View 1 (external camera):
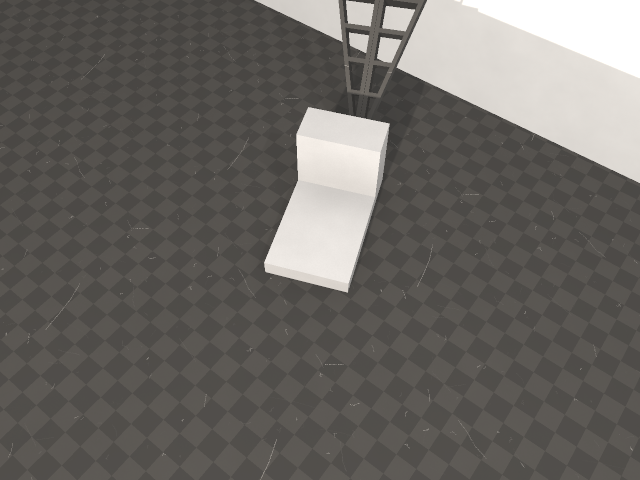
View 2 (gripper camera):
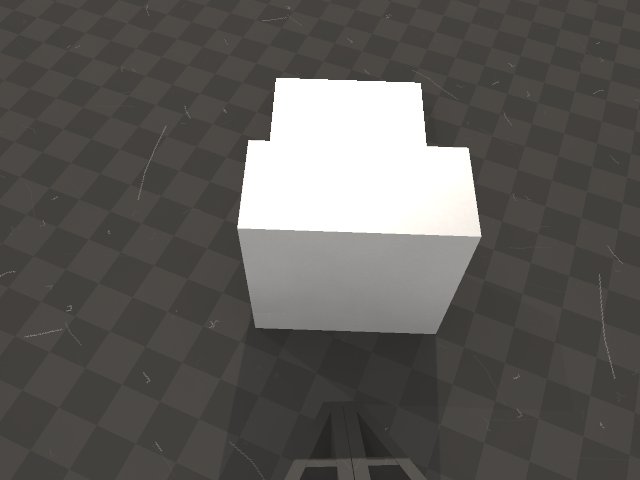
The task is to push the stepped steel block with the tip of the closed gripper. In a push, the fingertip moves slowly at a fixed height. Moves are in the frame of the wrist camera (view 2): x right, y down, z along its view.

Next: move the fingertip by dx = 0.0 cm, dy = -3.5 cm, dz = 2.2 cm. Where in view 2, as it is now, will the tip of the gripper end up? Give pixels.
(339, 291)

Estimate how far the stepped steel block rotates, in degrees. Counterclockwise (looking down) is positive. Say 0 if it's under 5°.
0

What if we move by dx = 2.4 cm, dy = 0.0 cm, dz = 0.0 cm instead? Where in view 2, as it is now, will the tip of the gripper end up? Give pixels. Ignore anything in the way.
(433, 432)
